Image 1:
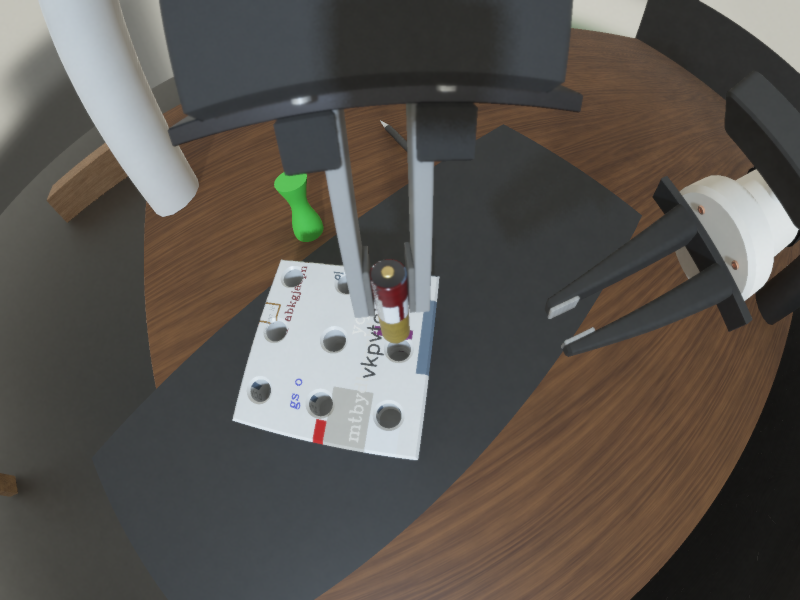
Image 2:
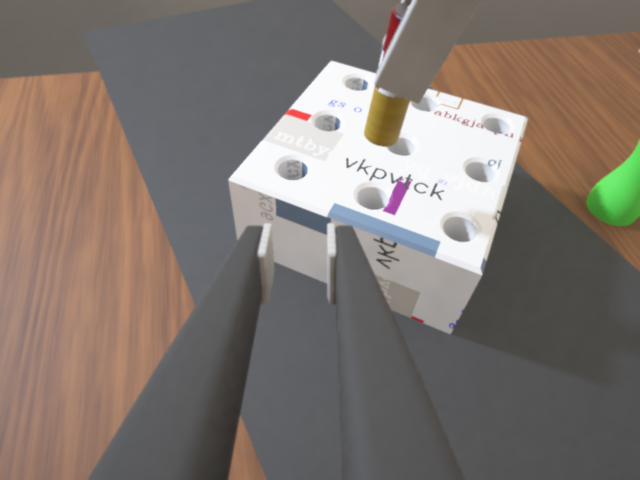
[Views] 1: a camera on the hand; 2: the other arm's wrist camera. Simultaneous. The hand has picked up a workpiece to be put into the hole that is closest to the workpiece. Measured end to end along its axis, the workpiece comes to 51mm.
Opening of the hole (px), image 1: (398, 348)
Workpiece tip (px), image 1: (395, 330)
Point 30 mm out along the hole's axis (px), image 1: (397, 330)
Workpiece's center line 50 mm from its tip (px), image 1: (387, 273)
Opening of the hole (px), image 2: (373, 195)
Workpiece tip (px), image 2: (380, 135)
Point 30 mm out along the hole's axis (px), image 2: (382, 143)
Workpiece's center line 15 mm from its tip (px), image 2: (389, 104)
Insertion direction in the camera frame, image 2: [-0.05, 0.64, 0.77]
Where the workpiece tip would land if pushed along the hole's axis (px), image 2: (370, 194)
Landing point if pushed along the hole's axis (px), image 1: (397, 350)
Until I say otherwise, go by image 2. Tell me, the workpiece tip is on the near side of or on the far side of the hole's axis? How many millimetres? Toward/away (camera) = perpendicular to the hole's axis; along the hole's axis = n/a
Far side, 0.7 mm
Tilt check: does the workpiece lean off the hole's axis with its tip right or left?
Left
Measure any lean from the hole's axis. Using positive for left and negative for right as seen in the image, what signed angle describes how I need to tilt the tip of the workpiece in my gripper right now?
-4°
